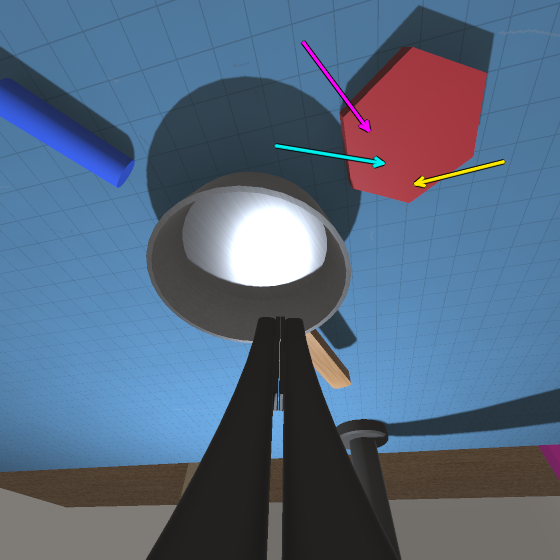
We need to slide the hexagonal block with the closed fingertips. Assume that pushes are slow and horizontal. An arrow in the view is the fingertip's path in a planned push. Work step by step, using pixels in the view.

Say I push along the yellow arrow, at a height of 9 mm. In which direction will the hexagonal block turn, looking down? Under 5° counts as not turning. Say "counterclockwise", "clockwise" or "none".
Center of mass: [406, 134]
Path: [503, 161] to [415, 183]
Looking along the push, its line passes 33 mm left of the center of mass.
Pushing on the left turns it clockwise.
Answer: clockwise
